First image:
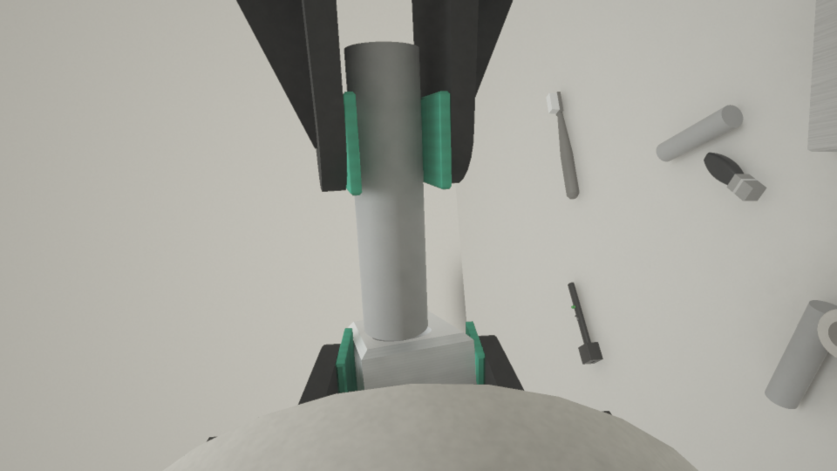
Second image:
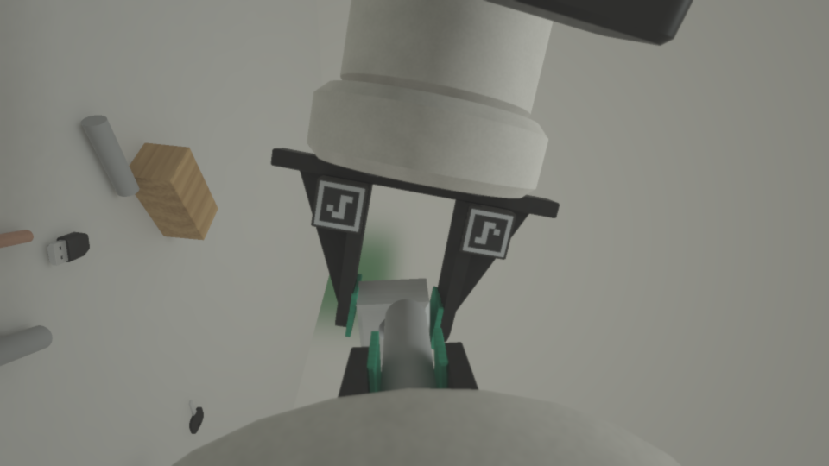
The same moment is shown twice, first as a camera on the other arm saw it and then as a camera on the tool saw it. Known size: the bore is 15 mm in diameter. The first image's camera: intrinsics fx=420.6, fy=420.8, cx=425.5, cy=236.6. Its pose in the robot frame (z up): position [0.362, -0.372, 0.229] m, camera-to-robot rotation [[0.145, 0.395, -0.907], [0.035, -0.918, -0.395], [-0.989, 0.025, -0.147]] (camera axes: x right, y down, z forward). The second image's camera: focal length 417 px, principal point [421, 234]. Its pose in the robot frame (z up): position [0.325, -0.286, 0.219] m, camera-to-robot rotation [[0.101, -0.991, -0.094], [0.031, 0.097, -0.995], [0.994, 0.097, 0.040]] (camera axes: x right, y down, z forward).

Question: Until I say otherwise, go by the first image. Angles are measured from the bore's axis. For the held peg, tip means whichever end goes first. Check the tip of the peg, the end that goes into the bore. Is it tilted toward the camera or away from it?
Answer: Away from it
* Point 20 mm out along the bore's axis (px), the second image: [400, 372]
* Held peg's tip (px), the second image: [405, 318]
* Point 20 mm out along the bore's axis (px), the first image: [393, 253]
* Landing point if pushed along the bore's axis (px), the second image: [405, 310]
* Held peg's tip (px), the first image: [396, 325]
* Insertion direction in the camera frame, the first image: [0.10, 0.99, 0.02]
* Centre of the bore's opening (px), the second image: [398, 330]
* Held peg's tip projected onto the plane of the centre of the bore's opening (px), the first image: [398, 343]
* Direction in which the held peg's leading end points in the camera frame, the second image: [-0.05, -0.27, 0.96]
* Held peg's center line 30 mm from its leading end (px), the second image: [407, 367]
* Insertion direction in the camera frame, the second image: [-0.07, -0.48, 0.87]
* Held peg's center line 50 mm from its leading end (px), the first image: [384, 94]
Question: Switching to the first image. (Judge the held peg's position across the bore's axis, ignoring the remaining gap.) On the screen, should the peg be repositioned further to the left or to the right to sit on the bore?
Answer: It should be repositioned further to the right.
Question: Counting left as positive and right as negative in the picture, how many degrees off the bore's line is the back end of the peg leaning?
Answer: -3°
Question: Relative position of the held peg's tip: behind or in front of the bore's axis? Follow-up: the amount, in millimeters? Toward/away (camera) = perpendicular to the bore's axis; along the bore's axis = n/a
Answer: In front, 9.4 mm
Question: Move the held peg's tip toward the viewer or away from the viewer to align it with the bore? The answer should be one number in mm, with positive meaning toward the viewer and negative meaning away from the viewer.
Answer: -9.4
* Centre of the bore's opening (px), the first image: [401, 332]
